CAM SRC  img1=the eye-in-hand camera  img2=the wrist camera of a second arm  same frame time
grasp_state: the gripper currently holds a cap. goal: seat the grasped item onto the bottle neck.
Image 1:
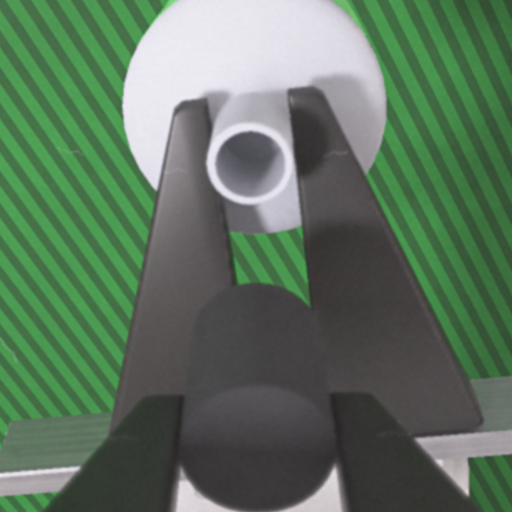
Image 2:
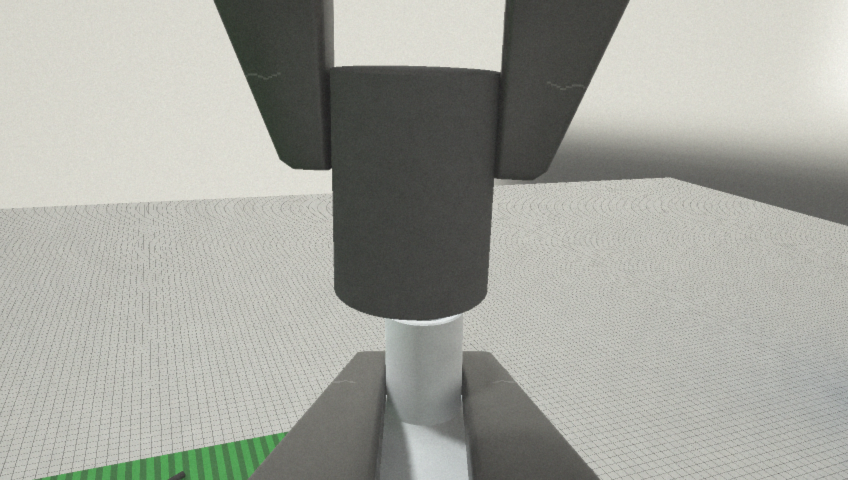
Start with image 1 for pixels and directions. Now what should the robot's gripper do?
Shift the cap 2.1 mm left and 21.9 mm closer to the camera. Then guide it straight on.
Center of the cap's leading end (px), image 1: [256, 338]
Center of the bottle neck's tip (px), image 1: [250, 164]
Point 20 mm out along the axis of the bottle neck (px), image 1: [246, 217]
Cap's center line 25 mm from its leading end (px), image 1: [257, 449]
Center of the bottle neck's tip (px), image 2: [424, 307]
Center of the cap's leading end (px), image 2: [410, 288]
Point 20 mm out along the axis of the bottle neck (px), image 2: [424, 184]
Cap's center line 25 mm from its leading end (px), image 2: [415, 74]
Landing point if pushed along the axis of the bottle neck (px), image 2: [411, 377]
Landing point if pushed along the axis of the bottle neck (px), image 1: [257, 299]
